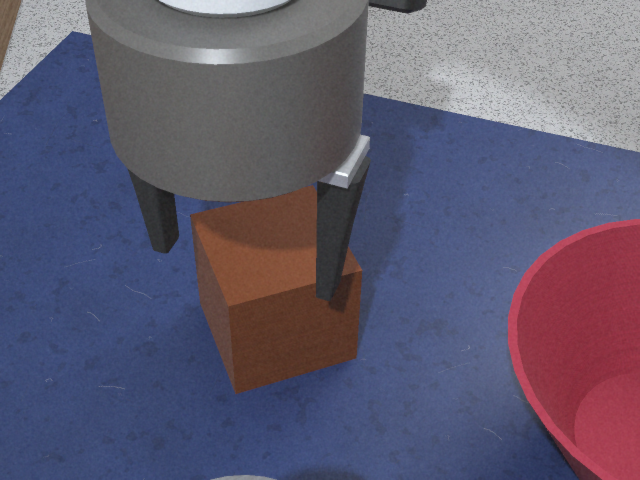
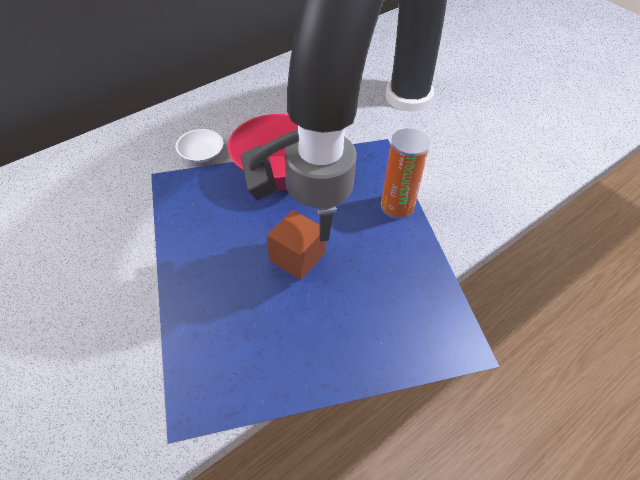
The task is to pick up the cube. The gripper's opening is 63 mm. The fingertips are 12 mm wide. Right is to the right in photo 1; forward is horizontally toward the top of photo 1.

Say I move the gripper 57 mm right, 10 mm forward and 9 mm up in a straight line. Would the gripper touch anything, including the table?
No.
